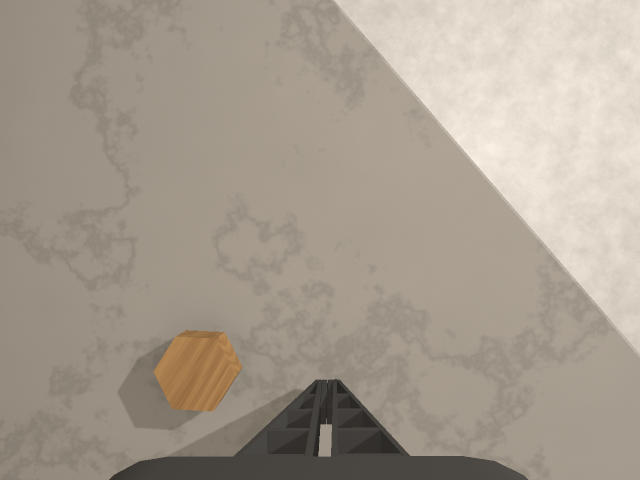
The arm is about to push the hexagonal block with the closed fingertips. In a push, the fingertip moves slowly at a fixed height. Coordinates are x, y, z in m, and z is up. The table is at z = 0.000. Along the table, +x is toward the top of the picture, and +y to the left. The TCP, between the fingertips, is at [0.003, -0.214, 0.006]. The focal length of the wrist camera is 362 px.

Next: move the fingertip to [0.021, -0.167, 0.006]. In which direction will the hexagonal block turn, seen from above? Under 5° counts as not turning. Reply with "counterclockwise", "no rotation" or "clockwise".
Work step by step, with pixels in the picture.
The push goes from [327, 387] to [224, 344].
In the picture, it goes mostly left.
The center of mass is at [199, 369].
The push's line passes above the center of mass.
Pushing left, above the center of mass, turns it counterclockwise.
Answer: counterclockwise
